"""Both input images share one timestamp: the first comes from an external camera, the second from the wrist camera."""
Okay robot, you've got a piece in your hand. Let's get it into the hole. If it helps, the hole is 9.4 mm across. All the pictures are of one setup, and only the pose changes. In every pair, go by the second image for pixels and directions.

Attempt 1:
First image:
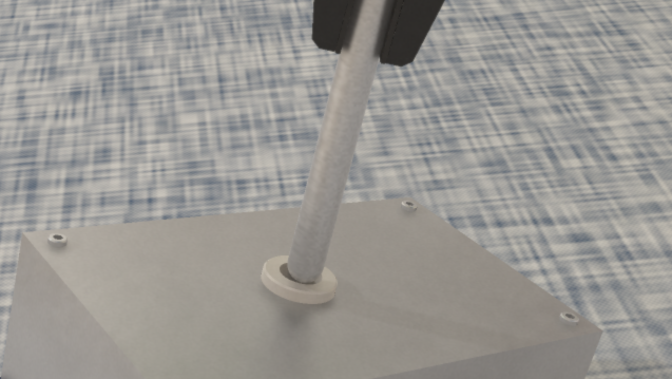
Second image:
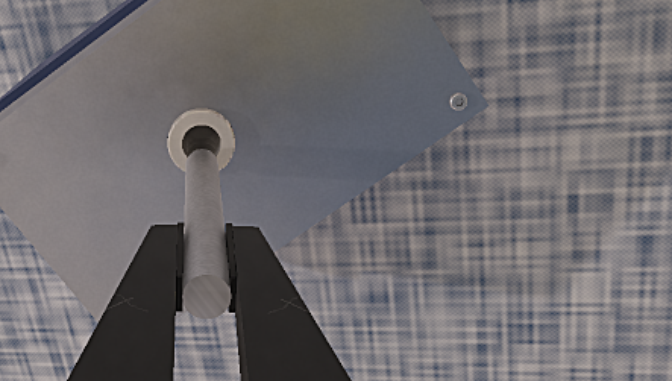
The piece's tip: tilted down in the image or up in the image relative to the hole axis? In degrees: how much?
1 degree up
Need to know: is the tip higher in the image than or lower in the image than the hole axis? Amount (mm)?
4 mm lower
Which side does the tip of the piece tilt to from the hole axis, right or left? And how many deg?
0 degrees
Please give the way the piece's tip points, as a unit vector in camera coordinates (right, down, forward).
[-0.01, -0.30, 0.95]
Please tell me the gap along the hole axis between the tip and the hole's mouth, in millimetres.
1

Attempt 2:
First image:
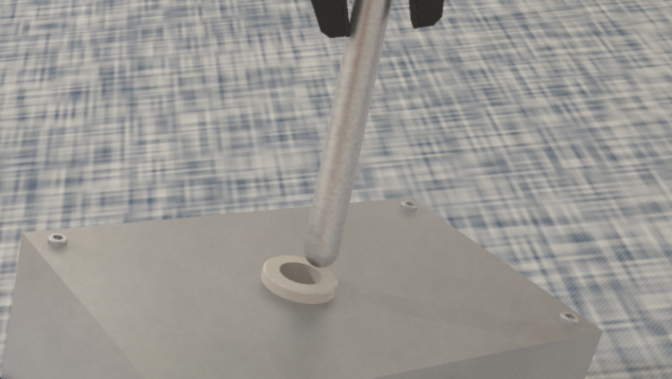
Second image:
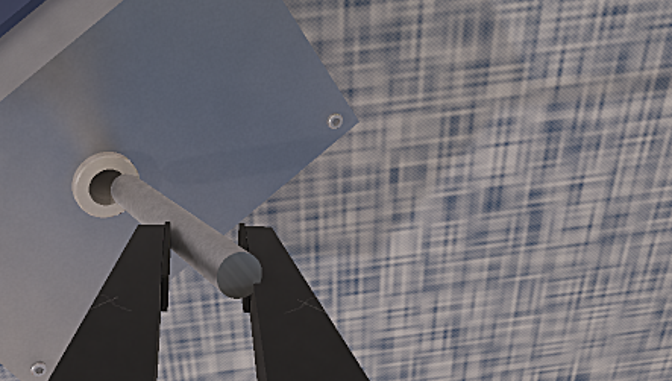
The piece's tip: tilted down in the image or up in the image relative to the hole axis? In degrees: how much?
13 degrees down
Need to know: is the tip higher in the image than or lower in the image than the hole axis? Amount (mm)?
0 mm
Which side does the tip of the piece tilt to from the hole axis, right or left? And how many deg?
1 degree right
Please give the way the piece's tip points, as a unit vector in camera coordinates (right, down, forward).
[-0.33, -0.17, 0.93]
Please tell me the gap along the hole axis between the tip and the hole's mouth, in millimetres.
2
